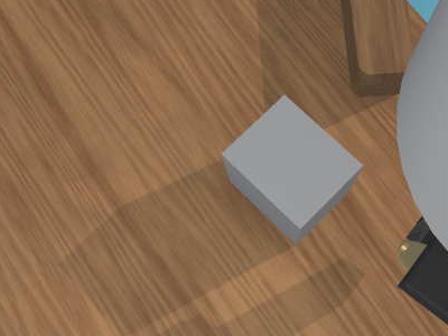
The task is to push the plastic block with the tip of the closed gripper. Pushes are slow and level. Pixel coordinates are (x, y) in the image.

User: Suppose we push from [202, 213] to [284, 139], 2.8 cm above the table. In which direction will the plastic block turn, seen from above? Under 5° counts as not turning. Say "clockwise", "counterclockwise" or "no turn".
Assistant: clockwise
